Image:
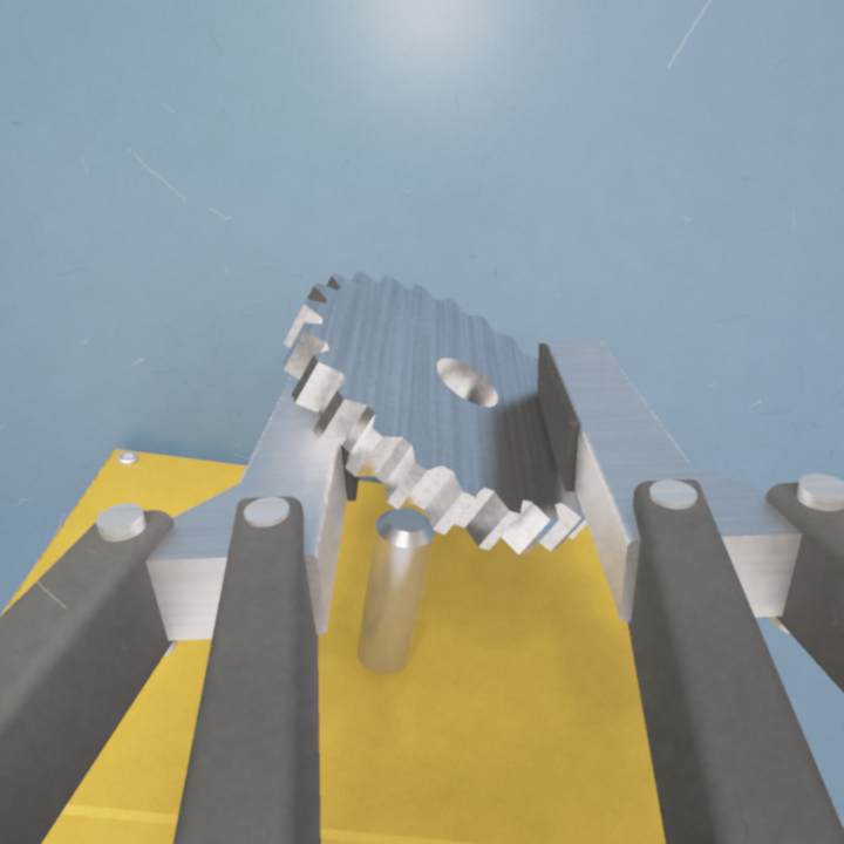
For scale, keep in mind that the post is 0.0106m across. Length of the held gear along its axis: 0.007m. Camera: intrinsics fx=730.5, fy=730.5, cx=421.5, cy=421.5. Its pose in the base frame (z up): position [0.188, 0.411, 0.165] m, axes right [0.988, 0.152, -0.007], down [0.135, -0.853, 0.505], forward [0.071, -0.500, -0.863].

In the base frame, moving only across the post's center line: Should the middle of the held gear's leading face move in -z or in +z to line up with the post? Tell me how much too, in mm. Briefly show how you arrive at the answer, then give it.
Move right ≈ -2.8 mm, along [1.00, 0.00, 0.10]
Move away from the camera ≈ 2.0 mm, along [0.10, 0.00, -1.00]
z: -2.8 × 0.1 + 2.0 × -1.0 = -2.3 mm
So: 2.3 mm -z
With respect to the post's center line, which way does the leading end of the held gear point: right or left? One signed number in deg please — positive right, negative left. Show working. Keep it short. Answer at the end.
Leading end at [443, 415]
10 mm back along its center line: [477, 368]
If it were straight, that would be at [454, 358]
The difference has a component of 24.4 px right
At about 6.66 px/mm, that's 24.4 / 6.66 = 3.7 mm
Its rear end leans asin(3.7 / 10) = 22° that way, so its leading end points left
So: -22
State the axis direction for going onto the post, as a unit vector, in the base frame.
[0.00, -1.00, 0.00]
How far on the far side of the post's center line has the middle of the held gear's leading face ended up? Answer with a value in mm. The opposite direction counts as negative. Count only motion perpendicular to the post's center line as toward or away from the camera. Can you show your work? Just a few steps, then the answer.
Leading end at [443, 415], post at [406, 519]
Gap along the axis ≈ 23.0 mm
Pushed straight on, it lands at [421, 529]
Its miss has a component of 7.1 px towards the camera
Scale that way ≈ 3.57 px/mm
Offset = 7.1 / 3.57 = 2.0 mm
So: -2.0
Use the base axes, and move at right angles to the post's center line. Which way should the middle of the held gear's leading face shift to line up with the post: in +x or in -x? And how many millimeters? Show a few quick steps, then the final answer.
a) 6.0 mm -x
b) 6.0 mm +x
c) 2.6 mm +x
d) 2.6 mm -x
Move right ≈ -2.8 mm, along [1.00, 0.00, 0.10]
Move away from the camera ≈ 2.0 mm, along [0.10, 0.00, -1.00]
x: -2.8 × 1.0 + 2.0 × 0.1 = -2.6 mm
So: d
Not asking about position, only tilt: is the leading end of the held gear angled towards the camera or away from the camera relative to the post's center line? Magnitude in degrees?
2° away
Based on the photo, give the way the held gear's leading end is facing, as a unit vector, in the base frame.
[-0.36, -0.93, -0.07]
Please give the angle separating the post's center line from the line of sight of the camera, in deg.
52
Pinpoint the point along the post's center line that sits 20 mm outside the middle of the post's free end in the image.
[424, 422]
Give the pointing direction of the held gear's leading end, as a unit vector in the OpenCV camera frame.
[-0.50, 0.71, 0.50]
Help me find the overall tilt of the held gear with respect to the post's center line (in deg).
22
